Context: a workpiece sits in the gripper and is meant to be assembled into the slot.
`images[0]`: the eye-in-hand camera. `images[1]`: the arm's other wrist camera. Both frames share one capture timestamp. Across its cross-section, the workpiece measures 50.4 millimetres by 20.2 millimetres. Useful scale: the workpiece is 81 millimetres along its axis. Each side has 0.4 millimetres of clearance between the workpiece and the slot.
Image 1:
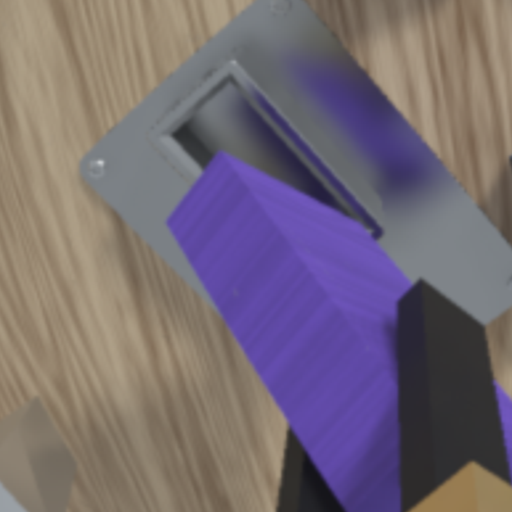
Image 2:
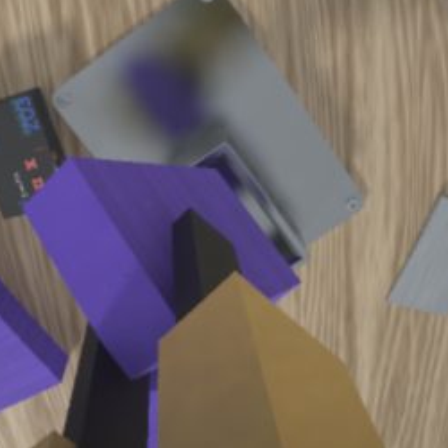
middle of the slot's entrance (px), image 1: (266, 184)
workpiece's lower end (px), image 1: (270, 222)
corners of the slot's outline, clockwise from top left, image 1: (168, 137), (229, 83), (362, 230), (301, 277)
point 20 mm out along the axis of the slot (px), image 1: (259, 212)
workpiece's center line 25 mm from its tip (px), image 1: (319, 289)
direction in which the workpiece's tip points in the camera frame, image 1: [-0.52, -0.62, 0.59]
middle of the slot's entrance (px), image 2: (238, 225)
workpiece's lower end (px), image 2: (237, 241)
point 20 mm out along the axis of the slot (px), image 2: (243, 249)
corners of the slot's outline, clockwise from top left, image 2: (176, 190), (223, 159), (296, 257), (252, 285)
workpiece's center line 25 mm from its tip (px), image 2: (205, 248)
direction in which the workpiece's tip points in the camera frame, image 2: [0.51, 0.10, 0.86]
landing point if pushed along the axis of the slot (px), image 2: (233, 218)
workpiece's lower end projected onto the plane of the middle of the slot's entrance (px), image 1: (276, 194)
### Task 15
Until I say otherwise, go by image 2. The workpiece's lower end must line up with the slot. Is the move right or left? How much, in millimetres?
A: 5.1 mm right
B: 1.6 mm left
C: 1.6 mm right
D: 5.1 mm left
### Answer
C
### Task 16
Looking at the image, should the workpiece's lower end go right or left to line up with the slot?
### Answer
right
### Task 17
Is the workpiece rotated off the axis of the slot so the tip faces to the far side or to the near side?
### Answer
far side
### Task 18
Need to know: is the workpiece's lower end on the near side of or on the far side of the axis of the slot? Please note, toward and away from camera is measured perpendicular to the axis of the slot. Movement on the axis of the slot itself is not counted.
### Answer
near side
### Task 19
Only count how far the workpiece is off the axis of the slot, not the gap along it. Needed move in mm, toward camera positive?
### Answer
-3.3 mm
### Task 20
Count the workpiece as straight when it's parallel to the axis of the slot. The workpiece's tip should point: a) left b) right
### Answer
a
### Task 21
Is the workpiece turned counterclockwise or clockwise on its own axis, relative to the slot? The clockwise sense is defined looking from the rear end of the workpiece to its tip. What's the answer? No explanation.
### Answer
counterclockwise
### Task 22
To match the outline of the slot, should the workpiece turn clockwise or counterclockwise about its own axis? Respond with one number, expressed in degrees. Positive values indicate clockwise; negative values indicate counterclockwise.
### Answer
9.0
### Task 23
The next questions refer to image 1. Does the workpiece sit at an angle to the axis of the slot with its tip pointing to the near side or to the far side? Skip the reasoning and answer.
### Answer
near side
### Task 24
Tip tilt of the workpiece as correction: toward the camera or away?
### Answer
As correction, the tip should be tilted 11.6° away from the camera.
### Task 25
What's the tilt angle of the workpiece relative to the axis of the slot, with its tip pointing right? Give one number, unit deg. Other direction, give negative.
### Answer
-33.1
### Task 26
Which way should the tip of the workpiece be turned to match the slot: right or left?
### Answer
Right
